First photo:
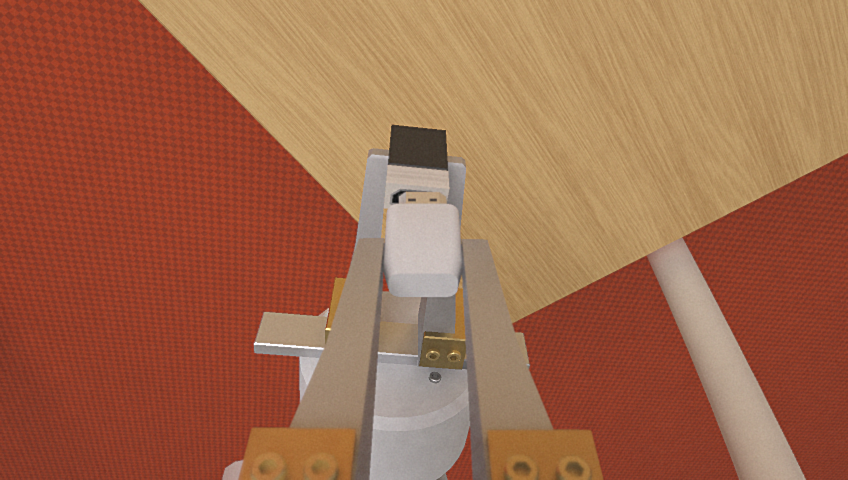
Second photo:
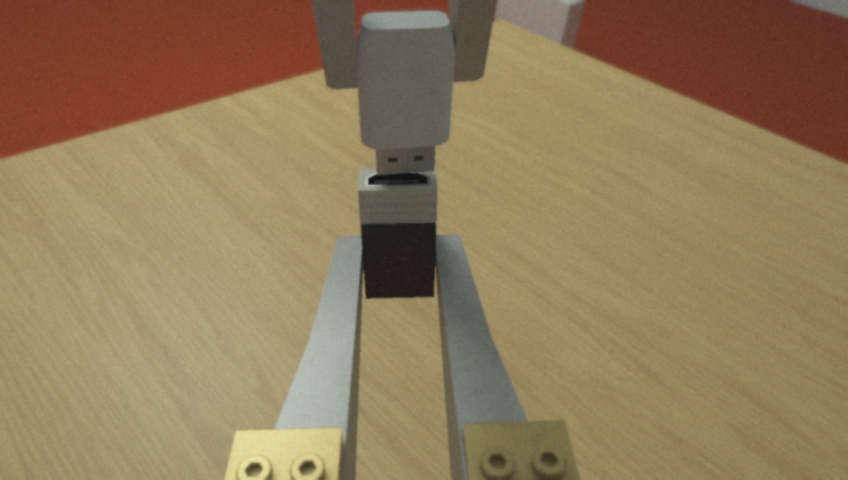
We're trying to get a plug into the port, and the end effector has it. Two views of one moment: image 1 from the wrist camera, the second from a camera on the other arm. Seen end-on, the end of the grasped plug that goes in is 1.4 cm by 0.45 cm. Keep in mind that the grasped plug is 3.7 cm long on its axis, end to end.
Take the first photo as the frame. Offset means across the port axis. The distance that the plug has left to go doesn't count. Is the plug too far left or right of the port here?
right

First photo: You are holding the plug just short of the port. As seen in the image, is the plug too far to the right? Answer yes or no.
Yes

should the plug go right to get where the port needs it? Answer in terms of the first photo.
no

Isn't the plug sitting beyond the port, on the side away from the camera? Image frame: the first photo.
No

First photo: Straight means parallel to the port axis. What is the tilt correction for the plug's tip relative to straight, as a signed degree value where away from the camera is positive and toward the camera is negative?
+3°

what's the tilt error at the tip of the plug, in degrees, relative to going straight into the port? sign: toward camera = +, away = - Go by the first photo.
+3°

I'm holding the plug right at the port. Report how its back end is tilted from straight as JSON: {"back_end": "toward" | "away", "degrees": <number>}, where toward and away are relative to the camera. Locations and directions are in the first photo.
{"back_end": "away", "degrees": 3}

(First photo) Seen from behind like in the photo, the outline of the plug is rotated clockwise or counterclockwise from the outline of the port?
counterclockwise
